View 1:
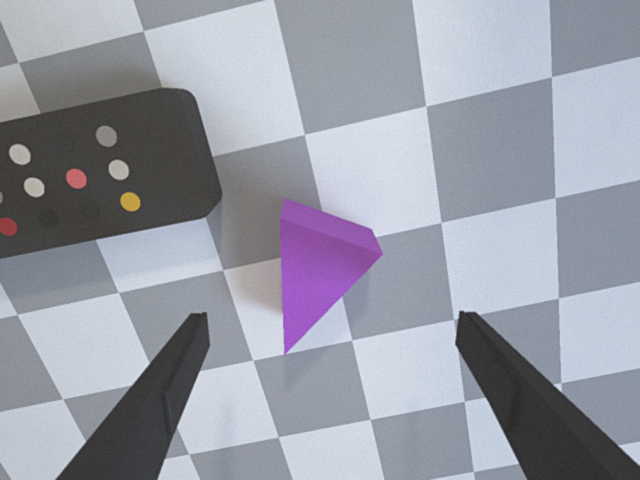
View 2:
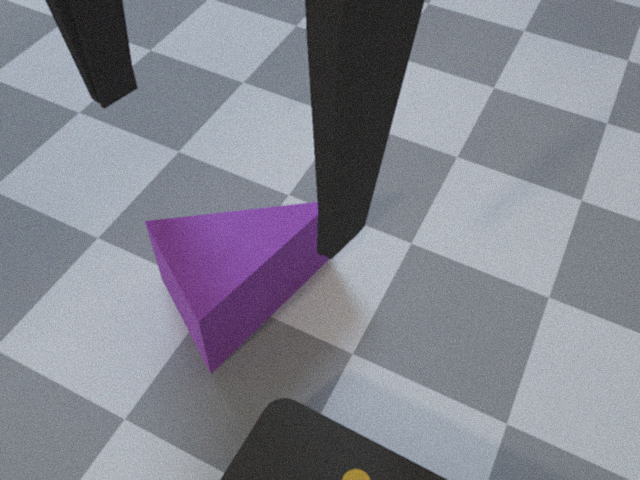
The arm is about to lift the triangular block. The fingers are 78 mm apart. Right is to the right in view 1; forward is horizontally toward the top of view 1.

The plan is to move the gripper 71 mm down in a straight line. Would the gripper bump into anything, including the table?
Yes.
